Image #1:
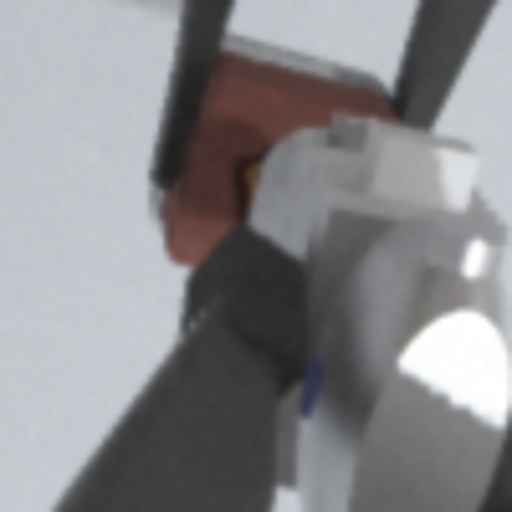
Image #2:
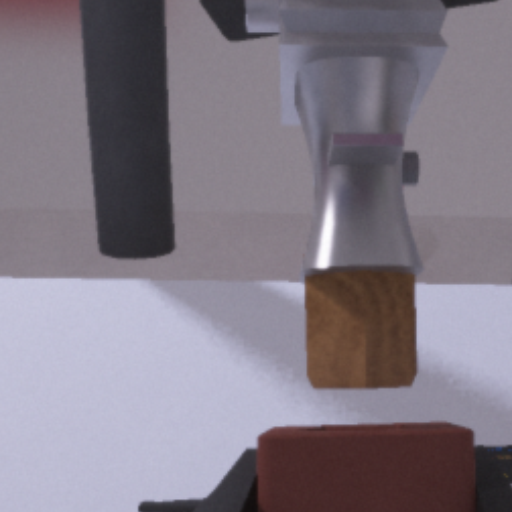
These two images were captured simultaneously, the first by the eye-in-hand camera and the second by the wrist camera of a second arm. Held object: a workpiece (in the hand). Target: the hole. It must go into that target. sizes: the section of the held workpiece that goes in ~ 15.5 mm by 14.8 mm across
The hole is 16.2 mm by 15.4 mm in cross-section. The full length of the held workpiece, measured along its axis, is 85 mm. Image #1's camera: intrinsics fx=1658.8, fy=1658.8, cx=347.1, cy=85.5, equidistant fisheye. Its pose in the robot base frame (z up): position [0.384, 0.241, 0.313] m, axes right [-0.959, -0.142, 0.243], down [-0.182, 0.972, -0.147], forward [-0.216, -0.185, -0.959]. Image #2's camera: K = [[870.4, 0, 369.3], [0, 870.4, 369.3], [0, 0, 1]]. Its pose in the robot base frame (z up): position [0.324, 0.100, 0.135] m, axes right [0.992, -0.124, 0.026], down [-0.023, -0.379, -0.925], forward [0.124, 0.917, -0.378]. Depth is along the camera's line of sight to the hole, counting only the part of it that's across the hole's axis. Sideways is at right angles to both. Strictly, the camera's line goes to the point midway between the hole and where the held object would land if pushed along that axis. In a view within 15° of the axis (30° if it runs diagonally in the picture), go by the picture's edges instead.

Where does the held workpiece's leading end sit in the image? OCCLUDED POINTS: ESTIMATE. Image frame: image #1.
x=295, y=192

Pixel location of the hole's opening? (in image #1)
x=284, y=193

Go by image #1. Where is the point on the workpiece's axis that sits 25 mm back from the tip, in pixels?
x=323, y=250

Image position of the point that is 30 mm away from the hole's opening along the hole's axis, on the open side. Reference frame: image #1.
x=315, y=269

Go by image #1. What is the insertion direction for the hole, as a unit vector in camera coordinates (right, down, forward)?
[-0.17, -0.26, 0.95]

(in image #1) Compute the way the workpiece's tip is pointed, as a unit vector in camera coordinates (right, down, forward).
[-0.17, -0.23, 0.96]

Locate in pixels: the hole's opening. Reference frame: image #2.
x=362, y=427

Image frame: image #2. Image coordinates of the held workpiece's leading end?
x=361, y=387

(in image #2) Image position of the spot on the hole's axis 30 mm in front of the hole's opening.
x=357, y=221

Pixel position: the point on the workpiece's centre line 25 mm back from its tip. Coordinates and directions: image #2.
x=357, y=212

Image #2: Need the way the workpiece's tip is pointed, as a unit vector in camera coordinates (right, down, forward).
[0.02, 1.00, 0.00]

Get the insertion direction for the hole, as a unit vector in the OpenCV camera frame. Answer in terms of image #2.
[0.03, 1.00, -0.02]

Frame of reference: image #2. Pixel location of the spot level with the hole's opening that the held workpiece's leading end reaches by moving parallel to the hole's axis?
x=362, y=428

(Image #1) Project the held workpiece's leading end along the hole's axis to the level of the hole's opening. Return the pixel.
x=290, y=180

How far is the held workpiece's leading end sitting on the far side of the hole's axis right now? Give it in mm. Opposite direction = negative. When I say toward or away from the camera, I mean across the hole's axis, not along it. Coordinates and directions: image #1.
-1.6

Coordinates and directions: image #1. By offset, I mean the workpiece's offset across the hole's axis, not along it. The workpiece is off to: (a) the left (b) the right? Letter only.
b

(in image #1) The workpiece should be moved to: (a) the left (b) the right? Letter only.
a

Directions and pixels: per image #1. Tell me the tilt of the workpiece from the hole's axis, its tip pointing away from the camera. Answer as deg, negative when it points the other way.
1

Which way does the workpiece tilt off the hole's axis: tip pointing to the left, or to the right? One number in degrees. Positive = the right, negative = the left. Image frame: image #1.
-1

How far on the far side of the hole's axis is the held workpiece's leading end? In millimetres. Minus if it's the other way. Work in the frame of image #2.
-2.2
